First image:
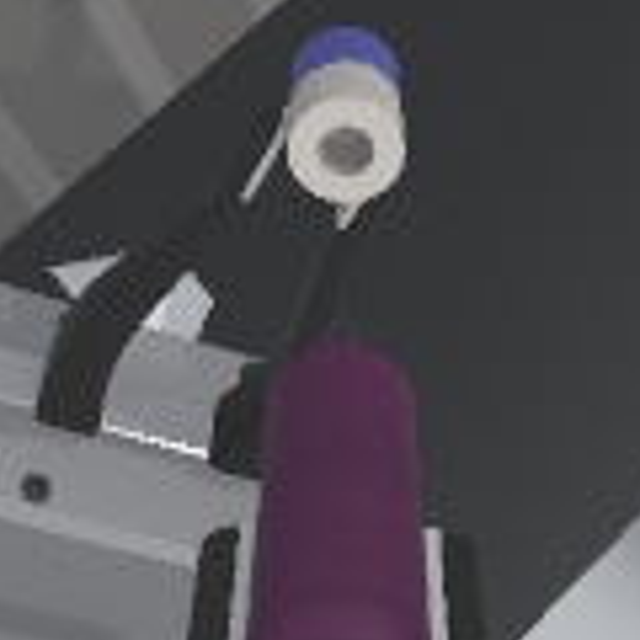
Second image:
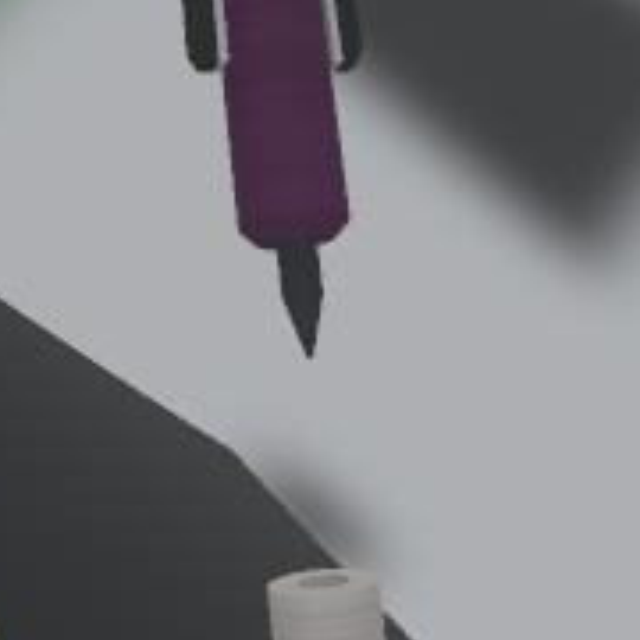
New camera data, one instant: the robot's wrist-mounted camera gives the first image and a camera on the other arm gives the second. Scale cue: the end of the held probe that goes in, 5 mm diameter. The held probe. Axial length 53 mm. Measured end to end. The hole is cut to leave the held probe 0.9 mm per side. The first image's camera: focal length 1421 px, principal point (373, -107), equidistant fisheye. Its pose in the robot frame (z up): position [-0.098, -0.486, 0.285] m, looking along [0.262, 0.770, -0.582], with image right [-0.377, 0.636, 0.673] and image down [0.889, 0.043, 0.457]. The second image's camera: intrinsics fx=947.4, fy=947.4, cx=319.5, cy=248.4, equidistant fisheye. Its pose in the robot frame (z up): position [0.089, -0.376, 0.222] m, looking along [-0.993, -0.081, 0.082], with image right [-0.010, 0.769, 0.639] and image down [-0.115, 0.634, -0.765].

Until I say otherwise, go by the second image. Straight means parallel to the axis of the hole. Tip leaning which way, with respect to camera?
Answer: Toward the camera.

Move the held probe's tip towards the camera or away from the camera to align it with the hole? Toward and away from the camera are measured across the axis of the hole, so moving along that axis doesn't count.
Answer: away
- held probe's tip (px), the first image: (341, 315)
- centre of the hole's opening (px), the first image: (346, 151)
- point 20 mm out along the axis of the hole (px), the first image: (347, 237)
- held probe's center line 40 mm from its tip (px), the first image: (338, 573)
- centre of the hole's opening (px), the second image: (323, 581)
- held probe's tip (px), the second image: (310, 358)
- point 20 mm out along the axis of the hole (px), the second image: (307, 422)
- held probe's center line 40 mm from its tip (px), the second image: (272, 37)
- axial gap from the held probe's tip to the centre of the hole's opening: 27.8 mm
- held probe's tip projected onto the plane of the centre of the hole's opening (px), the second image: (332, 589)
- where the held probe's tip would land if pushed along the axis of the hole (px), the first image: (340, 186)
